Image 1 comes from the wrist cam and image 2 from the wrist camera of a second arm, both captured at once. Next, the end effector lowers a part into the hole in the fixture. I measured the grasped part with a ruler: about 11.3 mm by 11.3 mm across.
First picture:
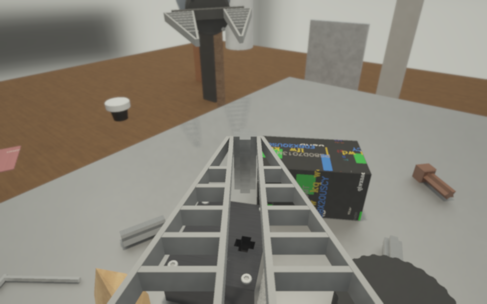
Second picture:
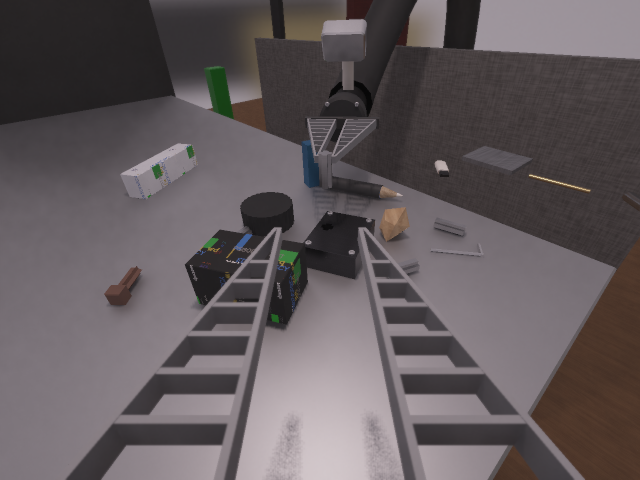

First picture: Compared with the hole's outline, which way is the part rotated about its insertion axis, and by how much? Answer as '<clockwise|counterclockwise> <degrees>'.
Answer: counterclockwise 12.3

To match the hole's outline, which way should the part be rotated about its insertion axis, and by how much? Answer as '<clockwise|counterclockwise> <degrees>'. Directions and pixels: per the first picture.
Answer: clockwise 12.3
